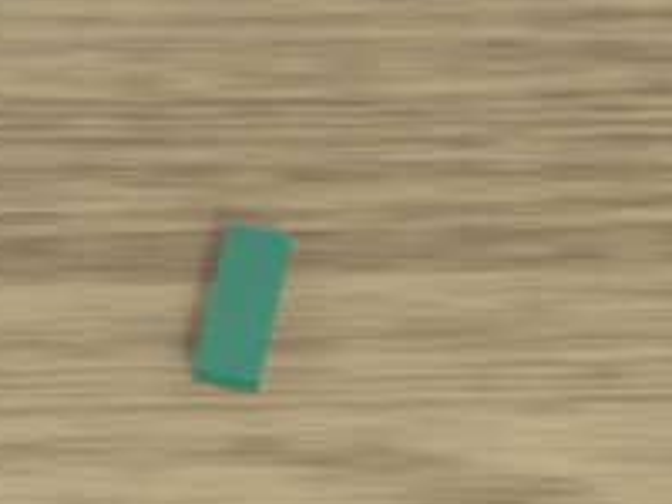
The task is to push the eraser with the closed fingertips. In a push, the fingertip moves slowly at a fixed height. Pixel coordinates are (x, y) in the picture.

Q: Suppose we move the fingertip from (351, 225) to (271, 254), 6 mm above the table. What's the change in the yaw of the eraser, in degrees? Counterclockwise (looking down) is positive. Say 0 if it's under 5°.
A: 12

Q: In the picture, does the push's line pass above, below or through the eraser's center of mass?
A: Above it

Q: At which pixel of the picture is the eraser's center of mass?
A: (242, 308)

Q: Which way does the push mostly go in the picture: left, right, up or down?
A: left
